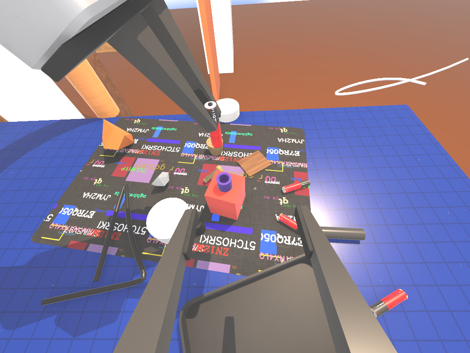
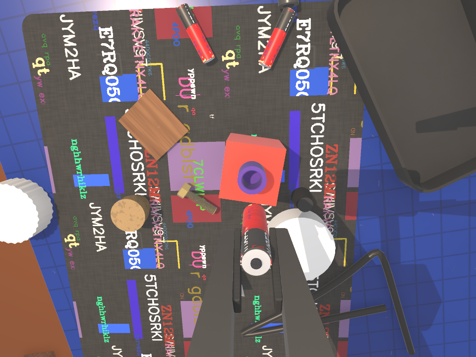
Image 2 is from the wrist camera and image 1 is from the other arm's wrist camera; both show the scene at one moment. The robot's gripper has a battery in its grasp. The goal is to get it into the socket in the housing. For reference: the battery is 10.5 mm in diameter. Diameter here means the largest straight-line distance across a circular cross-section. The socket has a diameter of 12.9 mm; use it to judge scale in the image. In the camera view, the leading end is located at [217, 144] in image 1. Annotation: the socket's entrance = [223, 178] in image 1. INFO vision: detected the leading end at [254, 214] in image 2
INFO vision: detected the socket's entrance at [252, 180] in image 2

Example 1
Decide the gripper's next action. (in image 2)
It's lined up and straight, so push it straight in.
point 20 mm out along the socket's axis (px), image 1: [222, 168]
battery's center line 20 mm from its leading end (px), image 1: [214, 128]
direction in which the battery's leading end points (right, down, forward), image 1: [0.05, 0.57, 0.82]
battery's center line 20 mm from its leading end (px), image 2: [255, 232]
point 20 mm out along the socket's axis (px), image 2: [252, 189]
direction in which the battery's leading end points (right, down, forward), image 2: [0.04, -0.25, 0.97]
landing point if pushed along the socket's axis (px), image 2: [252, 181]
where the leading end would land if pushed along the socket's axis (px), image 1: [223, 178]

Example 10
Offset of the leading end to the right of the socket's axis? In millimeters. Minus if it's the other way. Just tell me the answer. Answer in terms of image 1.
-0.5
